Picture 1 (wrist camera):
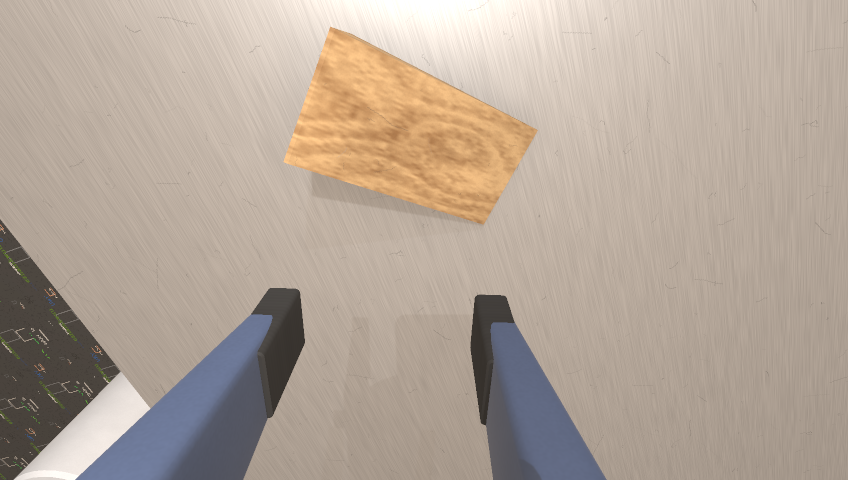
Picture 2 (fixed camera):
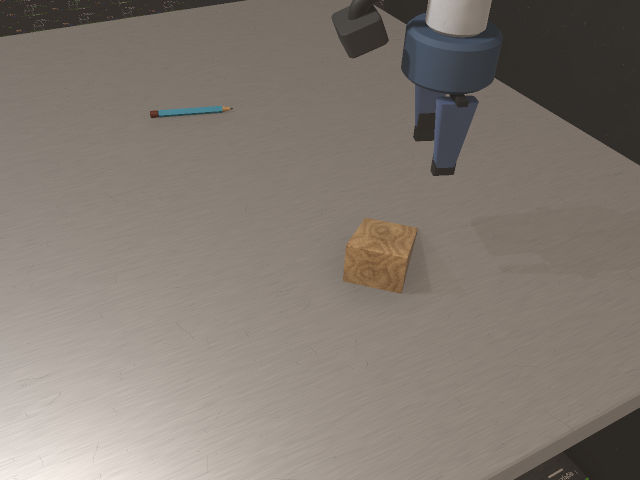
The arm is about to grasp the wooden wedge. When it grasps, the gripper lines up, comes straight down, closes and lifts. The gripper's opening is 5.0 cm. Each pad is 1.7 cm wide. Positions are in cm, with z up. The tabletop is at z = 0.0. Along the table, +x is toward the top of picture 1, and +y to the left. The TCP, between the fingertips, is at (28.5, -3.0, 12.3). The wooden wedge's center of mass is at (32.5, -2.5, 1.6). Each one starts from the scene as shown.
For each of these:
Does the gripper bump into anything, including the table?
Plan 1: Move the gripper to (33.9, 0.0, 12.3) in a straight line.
No.
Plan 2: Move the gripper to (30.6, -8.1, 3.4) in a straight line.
No.
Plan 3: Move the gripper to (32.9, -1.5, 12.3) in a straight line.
No.
